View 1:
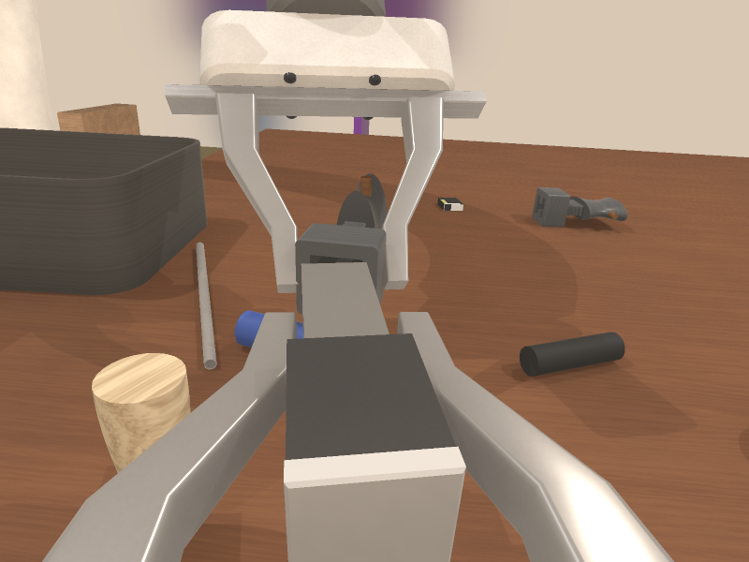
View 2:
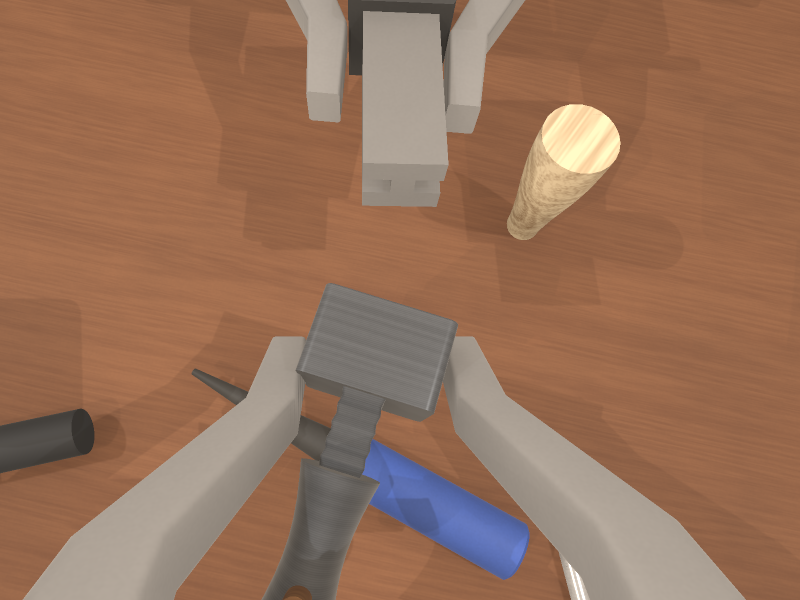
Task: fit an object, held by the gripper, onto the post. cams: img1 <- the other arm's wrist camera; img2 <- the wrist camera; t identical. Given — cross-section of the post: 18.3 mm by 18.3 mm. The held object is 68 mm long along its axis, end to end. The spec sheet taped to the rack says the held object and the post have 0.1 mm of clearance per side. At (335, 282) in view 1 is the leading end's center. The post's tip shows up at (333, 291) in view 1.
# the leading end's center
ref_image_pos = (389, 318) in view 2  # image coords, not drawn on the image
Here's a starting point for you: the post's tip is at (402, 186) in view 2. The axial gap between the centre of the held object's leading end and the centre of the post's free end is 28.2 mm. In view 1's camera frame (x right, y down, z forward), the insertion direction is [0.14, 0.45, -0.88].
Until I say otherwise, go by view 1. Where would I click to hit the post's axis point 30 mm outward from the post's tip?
(327, 250)
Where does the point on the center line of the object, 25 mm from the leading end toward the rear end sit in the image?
(350, 256)
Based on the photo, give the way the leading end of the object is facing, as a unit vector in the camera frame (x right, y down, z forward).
[-0.17, 0.39, -0.90]
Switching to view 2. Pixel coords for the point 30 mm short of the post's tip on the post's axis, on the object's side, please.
(406, 310)
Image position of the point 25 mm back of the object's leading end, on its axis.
(356, 423)
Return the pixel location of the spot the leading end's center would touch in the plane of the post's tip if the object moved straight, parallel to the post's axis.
(387, 210)
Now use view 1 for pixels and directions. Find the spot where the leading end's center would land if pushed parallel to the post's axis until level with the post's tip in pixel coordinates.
(343, 325)
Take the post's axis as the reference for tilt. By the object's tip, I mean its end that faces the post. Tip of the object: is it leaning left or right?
Left.
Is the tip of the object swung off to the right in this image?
No.
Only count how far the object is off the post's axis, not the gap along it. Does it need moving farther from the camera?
No.
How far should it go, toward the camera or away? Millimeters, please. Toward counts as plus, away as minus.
+11.7 mm
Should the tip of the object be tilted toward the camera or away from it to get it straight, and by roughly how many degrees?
Away from the camera, 6°
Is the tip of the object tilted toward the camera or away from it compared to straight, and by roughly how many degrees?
Toward the camera, 6°
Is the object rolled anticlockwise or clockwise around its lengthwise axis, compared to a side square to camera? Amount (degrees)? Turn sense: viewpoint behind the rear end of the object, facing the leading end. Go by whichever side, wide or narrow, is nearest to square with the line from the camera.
26° clockwise
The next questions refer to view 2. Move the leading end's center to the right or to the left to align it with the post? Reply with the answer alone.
Right
